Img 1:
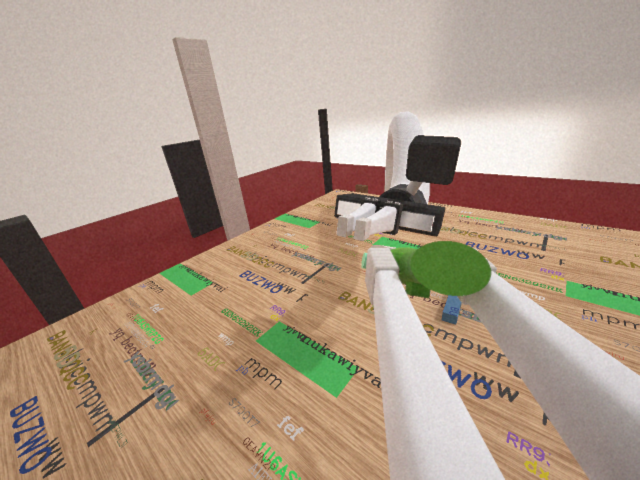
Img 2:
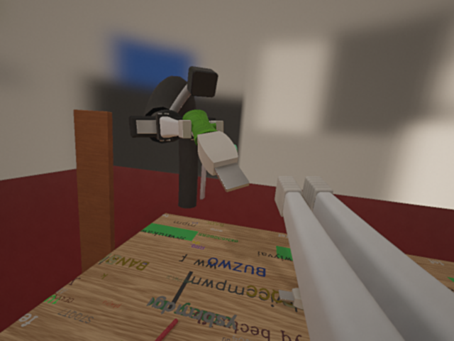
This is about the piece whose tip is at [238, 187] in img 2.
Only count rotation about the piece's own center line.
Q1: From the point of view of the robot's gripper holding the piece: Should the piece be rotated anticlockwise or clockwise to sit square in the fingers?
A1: anticlockwise

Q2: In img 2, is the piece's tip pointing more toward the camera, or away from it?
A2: toward
